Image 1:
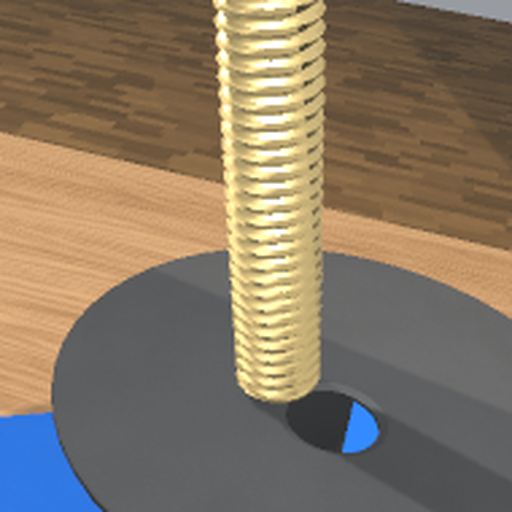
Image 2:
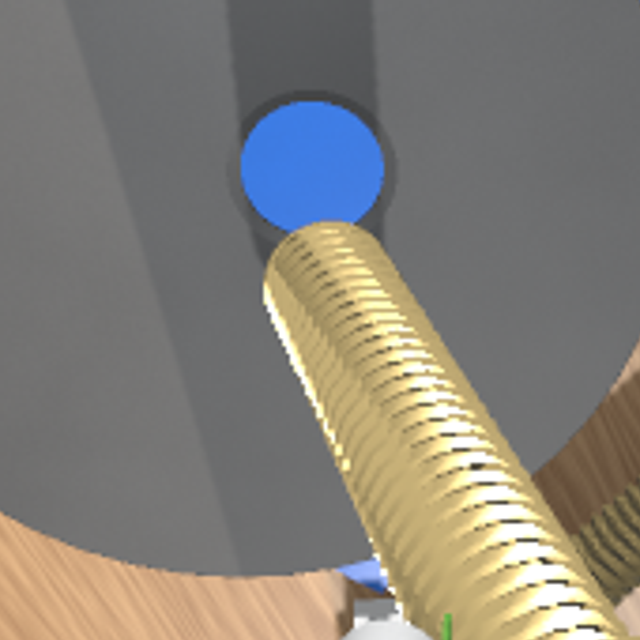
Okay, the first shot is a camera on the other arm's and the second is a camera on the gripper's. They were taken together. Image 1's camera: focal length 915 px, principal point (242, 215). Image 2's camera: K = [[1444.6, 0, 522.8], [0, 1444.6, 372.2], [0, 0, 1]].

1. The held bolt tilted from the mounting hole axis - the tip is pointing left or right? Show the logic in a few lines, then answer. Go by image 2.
Tip at (325, 277)
50 mm back along its center line: (415, 446)
If it were straight, that would be at (333, 434)
The difference has a component of 82.0 px right
At about 8.24 px/mm, that's 82.0 / 8.24 = 10.0 mm
Its rear end leans asin(10.0 / 50) = 12° that way, so its tip points left
Answer: left
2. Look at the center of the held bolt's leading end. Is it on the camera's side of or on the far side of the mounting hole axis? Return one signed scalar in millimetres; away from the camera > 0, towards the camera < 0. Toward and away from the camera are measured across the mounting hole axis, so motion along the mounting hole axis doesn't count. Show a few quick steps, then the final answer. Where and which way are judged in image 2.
Image 2: tip at (325, 277), mounting hole at (312, 172)
Image 1: tip at (278, 374), mounting hole at (333, 417)
Let g be the gap along the axis, d the offset away from image 2's camera, and s the offset to the right in image 2
s ≈ 1.3 mm
In image 2 it looks 15.7 mm out along the axis: 0.31 g + 0.95 d - 0.01 s = 15.7
In image 1 it looks 6.4 mm out along the axis: 0.78 g + 0.27 d - 0.56 s = 6.4
Solving: g = 3.8 mm, d = 15.3 mm
Answer: +15.3
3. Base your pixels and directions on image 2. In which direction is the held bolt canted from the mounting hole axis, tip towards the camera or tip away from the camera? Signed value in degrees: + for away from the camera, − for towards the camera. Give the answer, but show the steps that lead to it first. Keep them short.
Tip at (325, 277)
50 mm back along its center line: (415, 446)
If it were straight, that would be at (333, 434)
The difference has a component of 20.1 px away from the camera
At about 7.2 px/mm, that's 20.1 / 7.2 = 2.8 mm
Its rear end leans asin(2.8 / 50) = 3° that way, so its tip points towards the camera
Answer: -3
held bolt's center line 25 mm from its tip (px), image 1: (276, 290)
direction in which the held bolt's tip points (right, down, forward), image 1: [0.04, 0.82, 0.56]
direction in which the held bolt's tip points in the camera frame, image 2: [-0.33, -0.47, 0.82]
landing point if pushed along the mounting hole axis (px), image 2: (325, 267)
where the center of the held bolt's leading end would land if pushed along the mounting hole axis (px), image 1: (275, 387)
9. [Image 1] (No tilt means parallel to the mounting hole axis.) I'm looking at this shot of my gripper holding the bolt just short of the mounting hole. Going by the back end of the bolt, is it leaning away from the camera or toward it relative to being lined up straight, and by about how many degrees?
Toward the camera, 9°
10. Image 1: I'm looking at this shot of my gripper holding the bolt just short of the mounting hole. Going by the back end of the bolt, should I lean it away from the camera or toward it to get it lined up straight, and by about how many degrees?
Away from the camera, 9°
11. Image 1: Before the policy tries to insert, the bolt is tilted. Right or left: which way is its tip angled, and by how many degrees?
Right, 8 degrees
